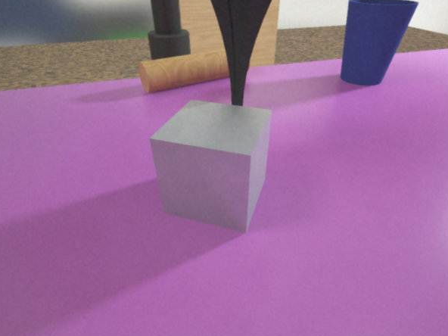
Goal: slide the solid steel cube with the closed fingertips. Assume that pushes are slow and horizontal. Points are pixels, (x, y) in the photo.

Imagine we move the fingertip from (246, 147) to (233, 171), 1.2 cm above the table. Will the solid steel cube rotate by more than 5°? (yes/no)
yes
